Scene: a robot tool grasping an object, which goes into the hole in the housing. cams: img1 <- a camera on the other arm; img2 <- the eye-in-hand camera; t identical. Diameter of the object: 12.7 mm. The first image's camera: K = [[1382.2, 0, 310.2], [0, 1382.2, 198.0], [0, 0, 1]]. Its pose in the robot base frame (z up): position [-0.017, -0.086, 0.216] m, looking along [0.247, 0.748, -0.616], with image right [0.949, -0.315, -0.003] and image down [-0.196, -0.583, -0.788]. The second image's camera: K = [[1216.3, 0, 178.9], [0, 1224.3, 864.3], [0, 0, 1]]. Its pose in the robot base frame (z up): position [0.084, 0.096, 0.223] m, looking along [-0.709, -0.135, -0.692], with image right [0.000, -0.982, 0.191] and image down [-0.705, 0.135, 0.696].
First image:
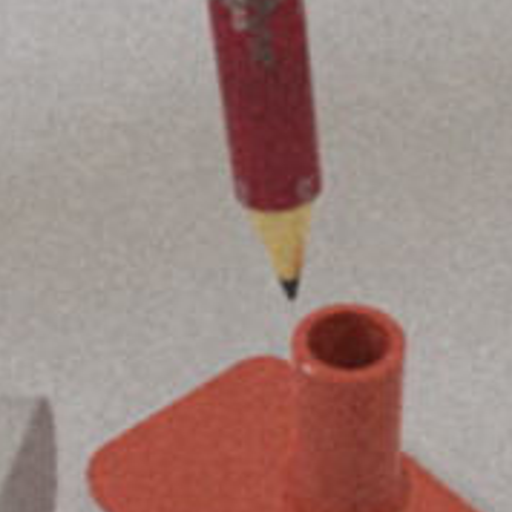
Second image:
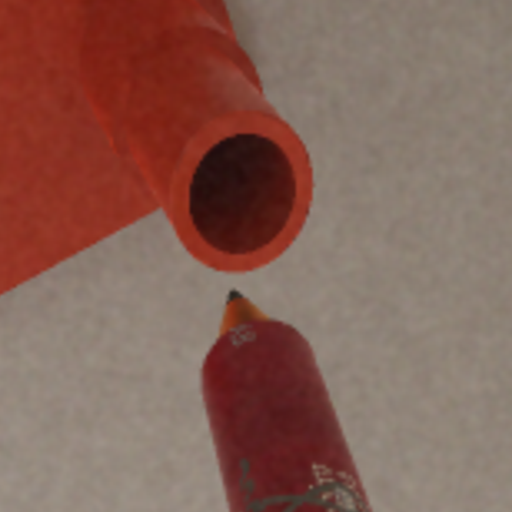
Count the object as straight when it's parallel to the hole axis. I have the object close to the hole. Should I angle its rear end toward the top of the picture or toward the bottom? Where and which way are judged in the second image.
Top
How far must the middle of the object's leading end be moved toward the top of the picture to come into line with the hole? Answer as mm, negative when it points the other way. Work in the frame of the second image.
8.1
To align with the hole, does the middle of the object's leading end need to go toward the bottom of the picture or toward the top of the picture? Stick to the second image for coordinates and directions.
Up
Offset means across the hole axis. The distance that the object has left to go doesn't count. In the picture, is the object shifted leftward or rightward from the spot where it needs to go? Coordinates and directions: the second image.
It's shifted leftward.
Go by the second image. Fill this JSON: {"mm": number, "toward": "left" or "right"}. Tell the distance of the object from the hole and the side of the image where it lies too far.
{"mm": 2.8, "toward": "left"}
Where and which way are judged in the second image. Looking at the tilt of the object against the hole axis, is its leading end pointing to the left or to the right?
Right
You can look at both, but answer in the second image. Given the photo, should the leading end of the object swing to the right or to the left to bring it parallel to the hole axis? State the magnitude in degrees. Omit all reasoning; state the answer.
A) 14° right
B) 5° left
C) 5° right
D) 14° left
B
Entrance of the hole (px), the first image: (348, 340)
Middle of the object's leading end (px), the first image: (292, 298)
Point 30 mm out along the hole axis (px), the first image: (351, 184)
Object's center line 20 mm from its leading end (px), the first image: (278, 187)
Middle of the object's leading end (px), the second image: (233, 295)
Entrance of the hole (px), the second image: (242, 195)
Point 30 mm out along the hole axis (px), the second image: (308, 289)
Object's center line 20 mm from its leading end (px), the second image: (258, 377)
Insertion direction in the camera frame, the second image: [-0.19, -0.70, 0.69]
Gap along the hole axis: 8.6 mm
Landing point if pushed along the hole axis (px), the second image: (218, 269)
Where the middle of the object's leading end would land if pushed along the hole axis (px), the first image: (292, 340)
